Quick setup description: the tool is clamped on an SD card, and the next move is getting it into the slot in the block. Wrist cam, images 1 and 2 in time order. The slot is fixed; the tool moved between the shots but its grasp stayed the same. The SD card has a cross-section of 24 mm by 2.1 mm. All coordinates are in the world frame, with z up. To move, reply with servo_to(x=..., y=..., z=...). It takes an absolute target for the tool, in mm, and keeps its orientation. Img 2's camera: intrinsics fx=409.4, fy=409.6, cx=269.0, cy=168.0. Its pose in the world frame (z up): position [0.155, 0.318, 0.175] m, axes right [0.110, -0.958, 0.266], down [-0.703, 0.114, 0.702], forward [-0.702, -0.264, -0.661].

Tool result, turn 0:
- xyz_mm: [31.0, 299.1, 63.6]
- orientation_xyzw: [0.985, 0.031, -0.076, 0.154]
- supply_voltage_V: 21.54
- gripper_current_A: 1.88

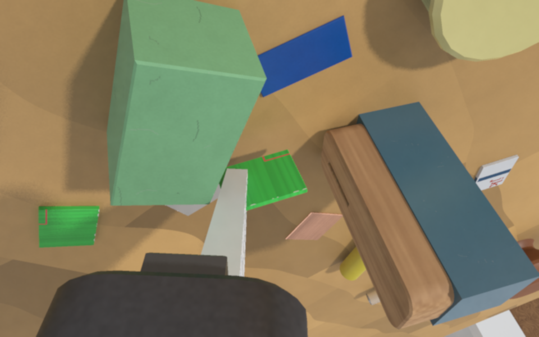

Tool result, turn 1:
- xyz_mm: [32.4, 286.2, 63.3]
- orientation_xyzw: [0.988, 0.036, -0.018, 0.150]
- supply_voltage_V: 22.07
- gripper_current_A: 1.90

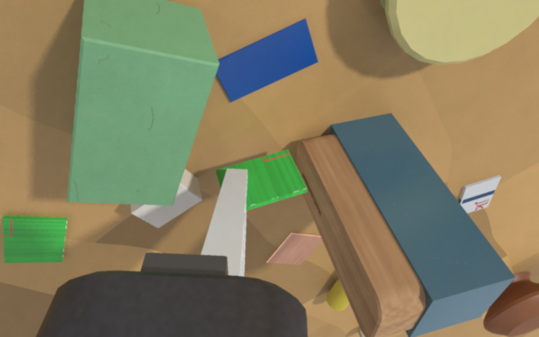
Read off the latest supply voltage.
22.07 V

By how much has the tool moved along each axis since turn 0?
[1.4, -12.9, -0.3]
